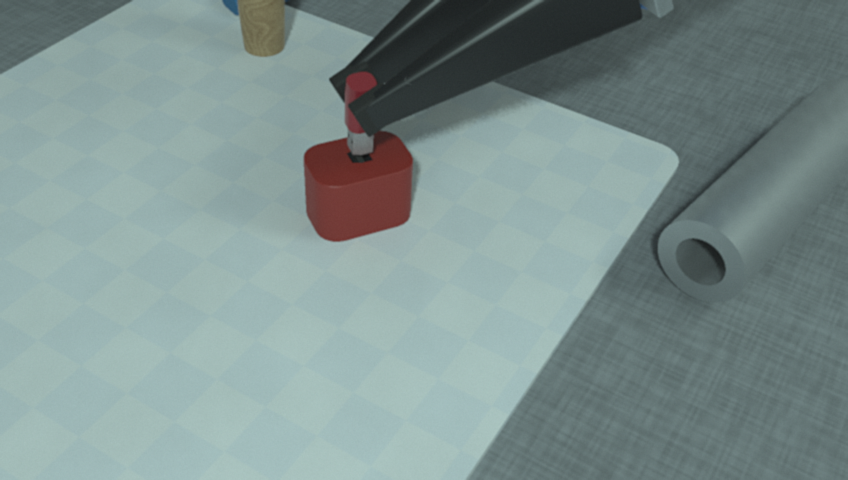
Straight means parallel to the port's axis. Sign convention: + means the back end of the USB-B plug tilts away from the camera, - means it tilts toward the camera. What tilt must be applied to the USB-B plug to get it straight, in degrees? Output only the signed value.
+8

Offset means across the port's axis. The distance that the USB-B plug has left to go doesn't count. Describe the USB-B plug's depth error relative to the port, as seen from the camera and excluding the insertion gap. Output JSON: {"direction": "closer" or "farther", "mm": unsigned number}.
{"direction": "closer", "mm": 1.0}
